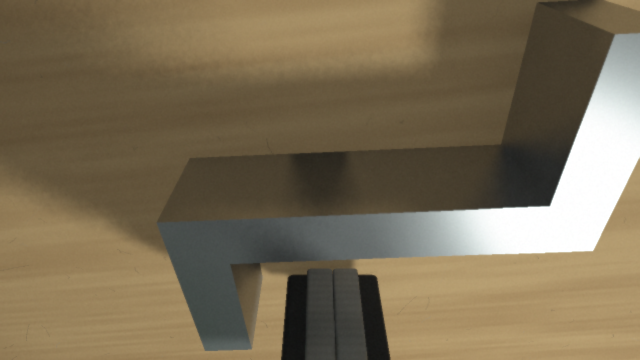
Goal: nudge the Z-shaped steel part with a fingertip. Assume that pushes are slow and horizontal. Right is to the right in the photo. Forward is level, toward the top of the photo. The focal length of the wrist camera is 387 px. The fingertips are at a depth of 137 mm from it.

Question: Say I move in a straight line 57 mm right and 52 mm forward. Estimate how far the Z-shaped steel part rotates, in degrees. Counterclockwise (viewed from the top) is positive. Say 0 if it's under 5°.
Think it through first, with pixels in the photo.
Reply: The push goes from (331, 284) to (540, 158).
In the photo, it goes mostly right.
The center of mass is at (374, 200). Projected to the push's height, it's at (370, 182).
The push's line passes below the center of mass.
Pushing right, below the center of mass, turns it counterclockwise.
Answer: 14
